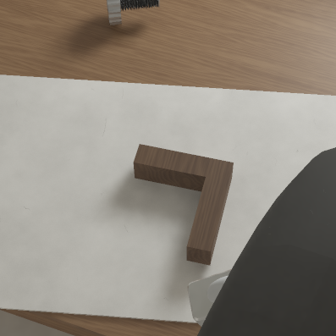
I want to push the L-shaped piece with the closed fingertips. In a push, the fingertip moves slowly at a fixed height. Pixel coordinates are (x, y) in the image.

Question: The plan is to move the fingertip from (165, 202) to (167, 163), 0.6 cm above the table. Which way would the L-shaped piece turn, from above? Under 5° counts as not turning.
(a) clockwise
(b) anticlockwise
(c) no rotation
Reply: a
